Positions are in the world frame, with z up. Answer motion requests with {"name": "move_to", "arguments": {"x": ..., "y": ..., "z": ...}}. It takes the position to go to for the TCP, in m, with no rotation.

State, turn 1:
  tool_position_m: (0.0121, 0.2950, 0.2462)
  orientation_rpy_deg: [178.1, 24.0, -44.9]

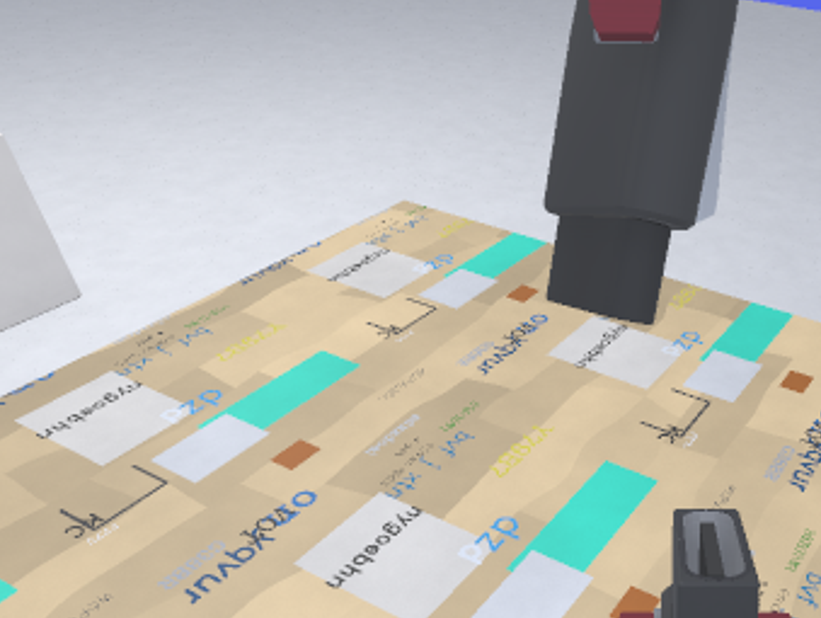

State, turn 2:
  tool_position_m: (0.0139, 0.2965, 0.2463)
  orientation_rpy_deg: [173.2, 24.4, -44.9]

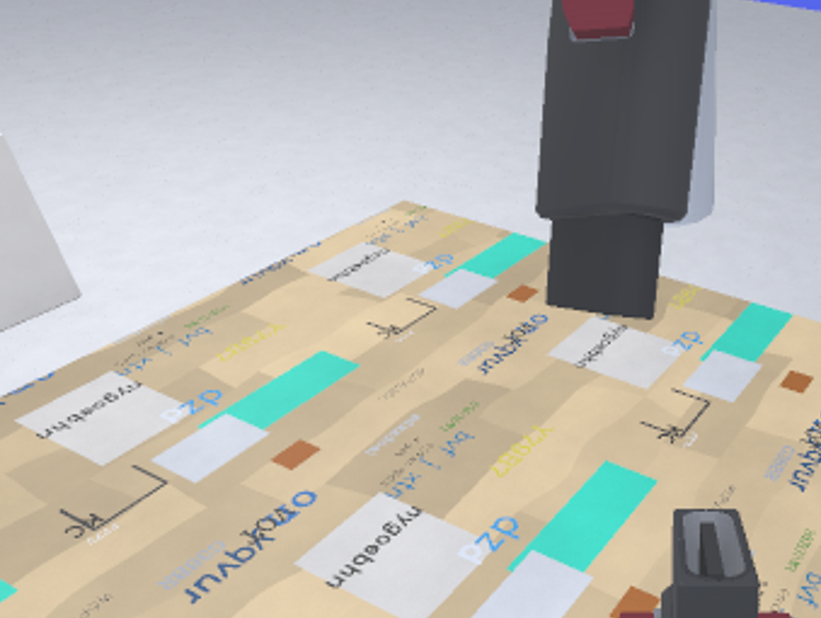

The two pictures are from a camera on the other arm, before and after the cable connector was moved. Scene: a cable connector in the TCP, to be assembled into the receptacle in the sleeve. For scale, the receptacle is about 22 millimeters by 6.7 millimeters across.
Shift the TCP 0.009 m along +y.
{"name": "move_to", "arguments": {"x": 0.0139, "y": 0.3055, "z": 0.2463}}
